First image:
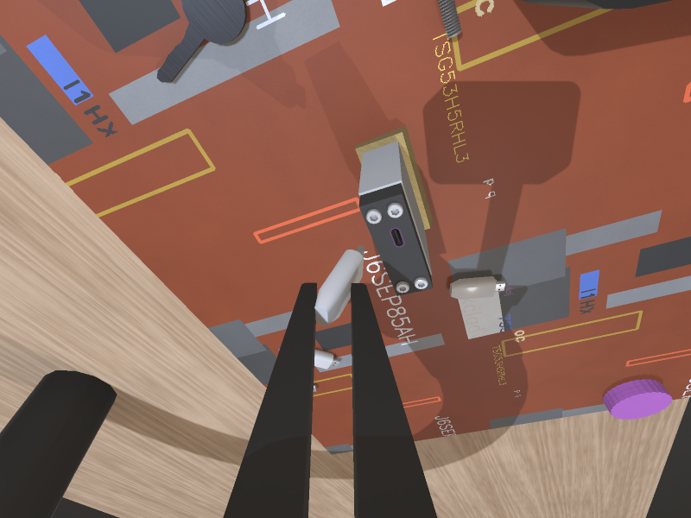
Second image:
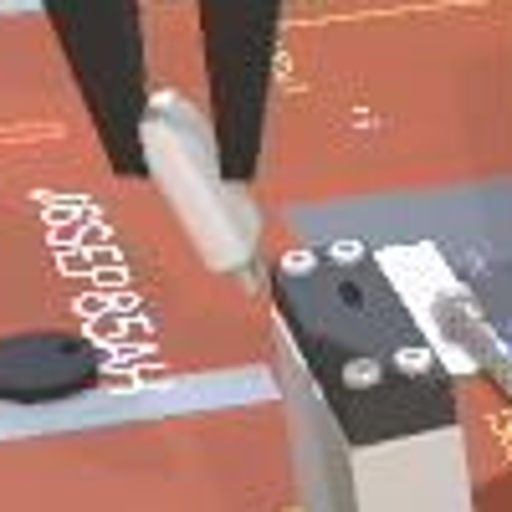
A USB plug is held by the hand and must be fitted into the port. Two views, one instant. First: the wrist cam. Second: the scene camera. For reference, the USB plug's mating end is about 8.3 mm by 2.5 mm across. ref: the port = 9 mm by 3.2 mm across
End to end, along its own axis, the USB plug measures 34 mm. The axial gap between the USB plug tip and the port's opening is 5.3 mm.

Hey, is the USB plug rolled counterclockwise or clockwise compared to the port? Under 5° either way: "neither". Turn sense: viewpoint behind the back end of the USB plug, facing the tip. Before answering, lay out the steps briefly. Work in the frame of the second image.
Across its tip, its midline runs from (250, 284) to (264, 279)
Matched to the port, that would run from (250, 286) to (264, 278)
So it's rolled about 24° clockwise
Answer: Clockwise

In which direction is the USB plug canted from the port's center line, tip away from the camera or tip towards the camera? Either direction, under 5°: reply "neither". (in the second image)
neither

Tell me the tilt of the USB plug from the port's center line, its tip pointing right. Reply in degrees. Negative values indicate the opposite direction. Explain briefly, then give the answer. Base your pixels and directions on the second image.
Tip at (257, 282)
30 mm back along its center line: (168, 130)
If it were straight, that would be at (232, 111)
The difference has a component of 65.6 px left
At about 6.38 px/mm, that's 65.6 / 6.38 = 10.3 mm
Its back end leans asin(10.3 / 30) = 20° that way, so its tip points right
Answer: 20

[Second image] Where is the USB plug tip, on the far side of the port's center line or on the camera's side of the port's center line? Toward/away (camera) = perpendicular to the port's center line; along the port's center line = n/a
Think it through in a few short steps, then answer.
The second image: tip at (257, 282), port at (351, 294)
The first image: tip at (361, 252), port at (397, 237)
Let g be the gap along the axis, d the offset away from the second image's camera, and s the offset to the right in the second image
s ≈ -14.6 mm
In the second image it looks 3.8 mm out along the axis: 0.89 g + 0.46 d + 0.01 s = 3.8
In the first image it looks 5.1 mm out along the axis: 0.6 g - 0.8 d - 0.05 s = 5.1
Solving: g = 5.2 mm, d = -1.5 mm
Answer: Camera's side

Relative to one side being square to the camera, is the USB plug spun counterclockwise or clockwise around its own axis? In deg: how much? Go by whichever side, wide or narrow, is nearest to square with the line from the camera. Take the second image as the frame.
Unclear from this view: somewhere between 65° clockwise and 19° clockwise. A closer look or another angle would help.
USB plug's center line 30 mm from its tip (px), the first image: (327, 307)
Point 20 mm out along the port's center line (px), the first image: (399, 271)
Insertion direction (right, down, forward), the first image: [0.08, -0.65, 0.76]
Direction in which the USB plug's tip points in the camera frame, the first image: [0.42, -0.63, 0.66]
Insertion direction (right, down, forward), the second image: [0.14, 0.93, 0.33]
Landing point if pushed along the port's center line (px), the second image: (261, 311)
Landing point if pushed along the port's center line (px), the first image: (361, 244)

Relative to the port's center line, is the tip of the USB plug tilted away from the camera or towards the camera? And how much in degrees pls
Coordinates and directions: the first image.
Towards, 2°

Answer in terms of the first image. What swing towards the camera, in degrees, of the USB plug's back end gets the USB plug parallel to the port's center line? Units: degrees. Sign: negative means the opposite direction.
2
